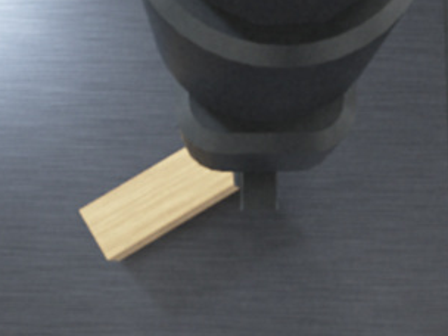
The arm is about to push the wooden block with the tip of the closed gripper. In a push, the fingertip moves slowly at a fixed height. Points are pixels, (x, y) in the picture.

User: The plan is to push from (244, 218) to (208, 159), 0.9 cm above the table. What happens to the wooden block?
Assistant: It slides, and turns counterclockwise by about 35° (seen from above).
